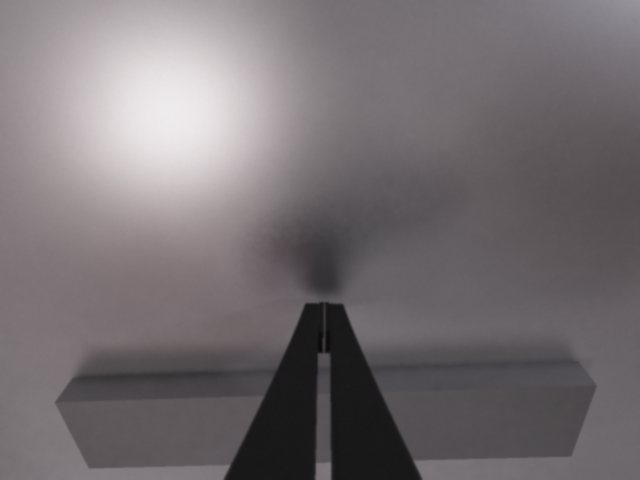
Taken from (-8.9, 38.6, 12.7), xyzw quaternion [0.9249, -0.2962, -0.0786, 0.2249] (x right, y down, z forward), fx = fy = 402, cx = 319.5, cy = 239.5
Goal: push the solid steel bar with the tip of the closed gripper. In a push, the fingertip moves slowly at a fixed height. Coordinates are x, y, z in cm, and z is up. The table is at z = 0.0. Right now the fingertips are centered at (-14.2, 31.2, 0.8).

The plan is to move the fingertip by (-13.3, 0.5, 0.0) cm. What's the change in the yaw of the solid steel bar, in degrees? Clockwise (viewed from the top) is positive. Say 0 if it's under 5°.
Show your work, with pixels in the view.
The push goes from (324, 312) to (79, 440).
In the view, it goes mostly left.
The center of mass is at (322, 417).
The push's line passes above the center of mass.
Pushing left, above the center of mass, turns it counterclockwise.
Answer: -13
